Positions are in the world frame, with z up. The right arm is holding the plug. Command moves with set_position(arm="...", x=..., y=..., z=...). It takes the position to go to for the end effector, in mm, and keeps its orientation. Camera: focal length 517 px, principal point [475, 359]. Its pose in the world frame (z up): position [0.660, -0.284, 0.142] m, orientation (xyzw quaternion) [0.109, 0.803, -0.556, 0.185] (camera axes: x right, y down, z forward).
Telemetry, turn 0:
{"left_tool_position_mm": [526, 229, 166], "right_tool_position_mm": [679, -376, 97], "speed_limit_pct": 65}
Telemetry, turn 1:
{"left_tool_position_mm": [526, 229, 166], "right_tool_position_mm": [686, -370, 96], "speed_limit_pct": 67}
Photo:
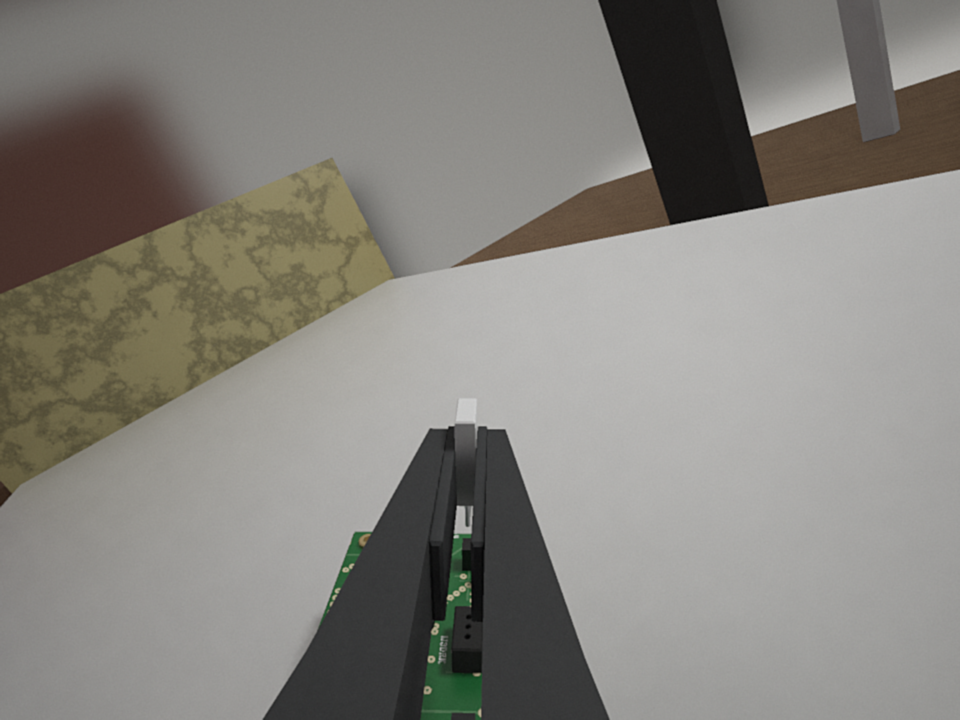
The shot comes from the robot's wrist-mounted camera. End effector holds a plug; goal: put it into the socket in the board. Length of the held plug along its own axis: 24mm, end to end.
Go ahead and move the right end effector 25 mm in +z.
set_position(arm="right", x=686, y=-370, z=121)
